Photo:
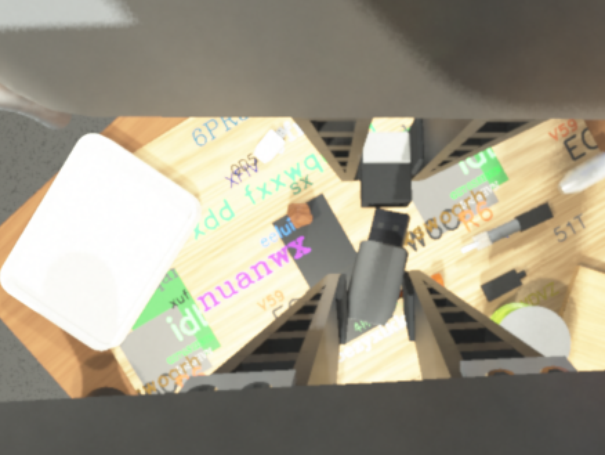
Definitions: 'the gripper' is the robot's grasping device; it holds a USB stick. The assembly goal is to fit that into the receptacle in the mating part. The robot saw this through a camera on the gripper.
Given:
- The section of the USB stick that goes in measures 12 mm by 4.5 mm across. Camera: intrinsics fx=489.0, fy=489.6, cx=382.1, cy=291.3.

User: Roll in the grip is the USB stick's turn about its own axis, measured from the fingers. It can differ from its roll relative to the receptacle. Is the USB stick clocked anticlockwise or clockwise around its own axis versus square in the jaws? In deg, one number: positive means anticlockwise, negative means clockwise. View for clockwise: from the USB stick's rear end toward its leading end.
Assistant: +12

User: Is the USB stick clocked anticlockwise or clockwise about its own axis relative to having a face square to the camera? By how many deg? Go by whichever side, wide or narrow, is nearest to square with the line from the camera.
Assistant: 14° anticlockwise

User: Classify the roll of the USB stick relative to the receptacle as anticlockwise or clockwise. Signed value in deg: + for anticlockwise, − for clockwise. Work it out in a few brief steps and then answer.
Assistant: Across its leading end, its midline runs from [376, 209] to [410, 215]
Matched to the receptacle, that would run from [376, 207] to [410, 216]
So it's rolled about 18° anticlockwise
Final answer: +18

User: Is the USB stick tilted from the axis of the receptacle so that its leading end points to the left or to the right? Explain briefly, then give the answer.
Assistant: Leading end at [393, 212]
30 mm back along its center line: [372, 298]
If it were straight, that would be at [397, 300]
The difference has a component of 24.9 px to the left
At about 3.0 px/mm, that's 24.9 / 3.0 = 8.3 mm
Its rear end leans asin(8.3 / 30) = 16° that way, so its leading end points to the right
Final answer: right
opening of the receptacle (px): [386, 204]
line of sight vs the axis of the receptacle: 76°
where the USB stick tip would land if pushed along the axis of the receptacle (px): [392, 203]
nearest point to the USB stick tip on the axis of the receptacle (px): [386, 214]
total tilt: 16°
